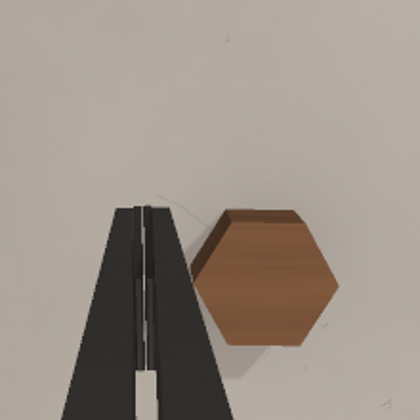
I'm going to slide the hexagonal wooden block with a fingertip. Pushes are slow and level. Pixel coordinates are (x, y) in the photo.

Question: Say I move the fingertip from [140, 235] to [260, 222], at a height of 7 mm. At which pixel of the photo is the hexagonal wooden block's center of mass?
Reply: [261, 275]

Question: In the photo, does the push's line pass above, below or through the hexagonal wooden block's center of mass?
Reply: Above it

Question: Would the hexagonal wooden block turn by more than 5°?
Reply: Yes.
